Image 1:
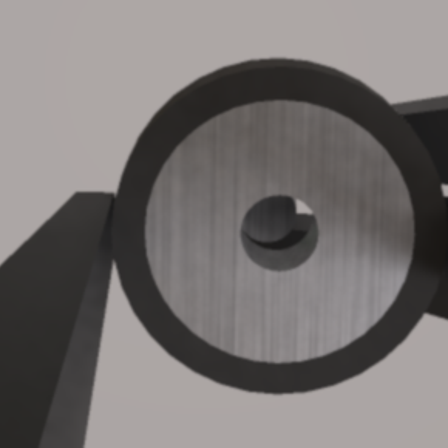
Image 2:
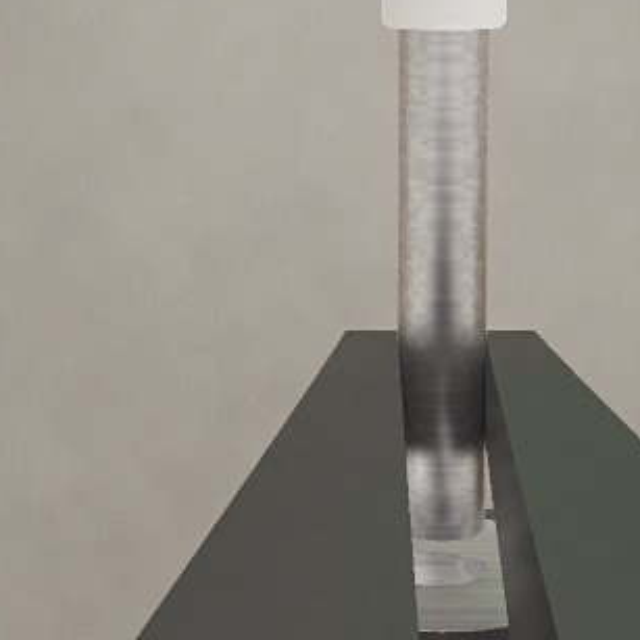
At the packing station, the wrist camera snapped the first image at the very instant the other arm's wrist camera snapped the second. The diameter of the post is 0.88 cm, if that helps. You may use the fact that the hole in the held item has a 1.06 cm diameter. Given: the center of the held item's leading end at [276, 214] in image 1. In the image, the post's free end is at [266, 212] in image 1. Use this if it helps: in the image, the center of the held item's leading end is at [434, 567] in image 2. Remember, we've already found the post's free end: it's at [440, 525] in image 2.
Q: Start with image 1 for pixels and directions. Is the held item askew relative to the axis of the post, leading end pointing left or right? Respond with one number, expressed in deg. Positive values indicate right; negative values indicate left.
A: -3

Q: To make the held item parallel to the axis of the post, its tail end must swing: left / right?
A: Left

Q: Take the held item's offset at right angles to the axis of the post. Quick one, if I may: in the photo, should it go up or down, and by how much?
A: Down, 0.7 mm

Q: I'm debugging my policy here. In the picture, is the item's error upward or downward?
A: Upward

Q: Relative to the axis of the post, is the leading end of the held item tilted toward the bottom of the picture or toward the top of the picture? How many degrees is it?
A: 0 deg
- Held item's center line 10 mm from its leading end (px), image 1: [279, 232]
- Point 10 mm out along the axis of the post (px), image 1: [265, 229]
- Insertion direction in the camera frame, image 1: [0.07, -0.12, 0.99]
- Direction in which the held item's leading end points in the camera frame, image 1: [0.01, -0.13, 0.99]
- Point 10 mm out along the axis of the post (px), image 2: [440, 620]
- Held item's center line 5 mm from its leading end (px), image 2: [434, 616]
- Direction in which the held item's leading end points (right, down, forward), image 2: [-0.01, -1.00, -0.06]
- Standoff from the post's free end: 3.9 mm
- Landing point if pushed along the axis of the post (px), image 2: [434, 530]
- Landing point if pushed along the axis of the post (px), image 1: [276, 208]

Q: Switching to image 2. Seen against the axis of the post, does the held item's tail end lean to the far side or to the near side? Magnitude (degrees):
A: 3 deg to the near side

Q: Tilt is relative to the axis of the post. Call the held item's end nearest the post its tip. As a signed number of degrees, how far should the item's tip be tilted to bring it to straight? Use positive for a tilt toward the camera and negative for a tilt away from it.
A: +3°
